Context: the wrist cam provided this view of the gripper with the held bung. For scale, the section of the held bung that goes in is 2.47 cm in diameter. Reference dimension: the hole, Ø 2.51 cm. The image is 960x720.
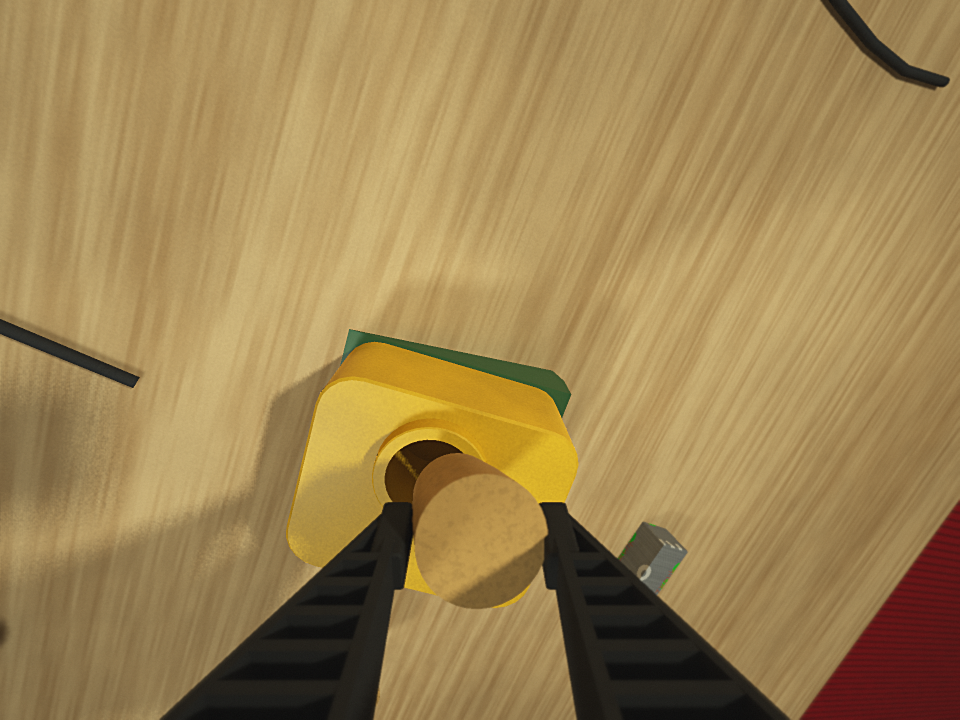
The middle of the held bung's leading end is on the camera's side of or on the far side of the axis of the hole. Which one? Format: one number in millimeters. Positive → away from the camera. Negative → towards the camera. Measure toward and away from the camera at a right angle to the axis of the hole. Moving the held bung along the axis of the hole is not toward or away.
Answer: -1.9
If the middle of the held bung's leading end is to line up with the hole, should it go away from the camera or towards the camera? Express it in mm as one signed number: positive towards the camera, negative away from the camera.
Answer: -1.9
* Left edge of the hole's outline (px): (384, 477)
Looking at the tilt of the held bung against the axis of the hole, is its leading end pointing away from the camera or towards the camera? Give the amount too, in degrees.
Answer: 18° away
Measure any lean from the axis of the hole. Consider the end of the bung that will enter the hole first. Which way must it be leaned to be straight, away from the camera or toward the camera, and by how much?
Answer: Toward the camera, 18°
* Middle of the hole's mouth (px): (430, 480)
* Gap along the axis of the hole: 9.9 mm
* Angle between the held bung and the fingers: 22°
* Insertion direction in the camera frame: [-0.02, -0.31, 0.95]
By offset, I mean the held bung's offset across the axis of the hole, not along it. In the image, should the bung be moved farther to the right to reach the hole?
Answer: No
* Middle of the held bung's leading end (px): (456, 496)
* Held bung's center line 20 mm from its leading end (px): (469, 519)
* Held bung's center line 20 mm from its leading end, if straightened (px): (454, 544)
